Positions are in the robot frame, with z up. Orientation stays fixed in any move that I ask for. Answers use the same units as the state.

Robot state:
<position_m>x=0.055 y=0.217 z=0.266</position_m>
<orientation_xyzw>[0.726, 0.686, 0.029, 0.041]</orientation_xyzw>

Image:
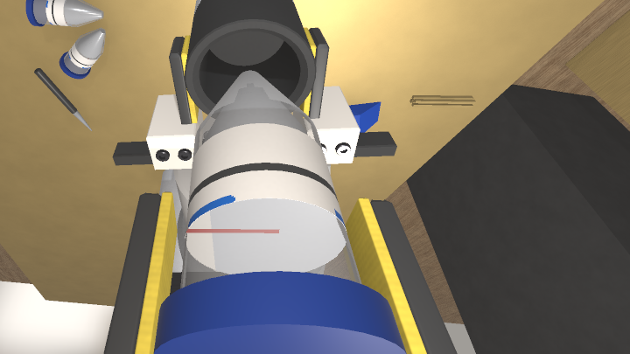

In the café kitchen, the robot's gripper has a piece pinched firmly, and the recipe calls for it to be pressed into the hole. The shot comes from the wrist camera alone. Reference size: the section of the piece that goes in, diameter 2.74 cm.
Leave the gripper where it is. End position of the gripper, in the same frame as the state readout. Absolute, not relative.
x=0.055 y=0.217 z=0.266

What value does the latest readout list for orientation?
[0.726, 0.686, 0.029, 0.041]
